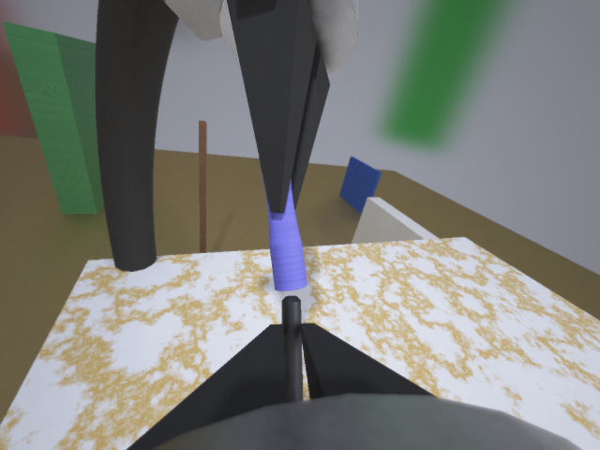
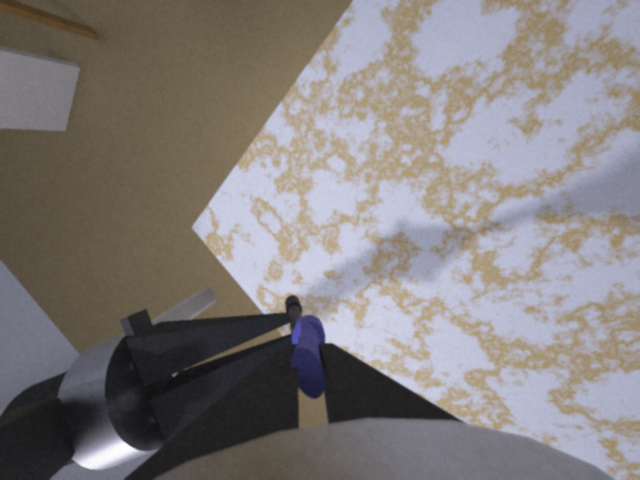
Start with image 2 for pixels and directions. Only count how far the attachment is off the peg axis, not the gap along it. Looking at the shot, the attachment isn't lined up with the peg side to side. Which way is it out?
Right
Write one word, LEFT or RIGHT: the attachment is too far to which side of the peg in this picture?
RIGHT
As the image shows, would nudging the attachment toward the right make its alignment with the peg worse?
Yes
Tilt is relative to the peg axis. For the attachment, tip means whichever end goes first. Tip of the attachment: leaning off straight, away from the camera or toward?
Away
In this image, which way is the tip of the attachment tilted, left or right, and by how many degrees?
Right, 5 degrees
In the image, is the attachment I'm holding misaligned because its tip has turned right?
Yes
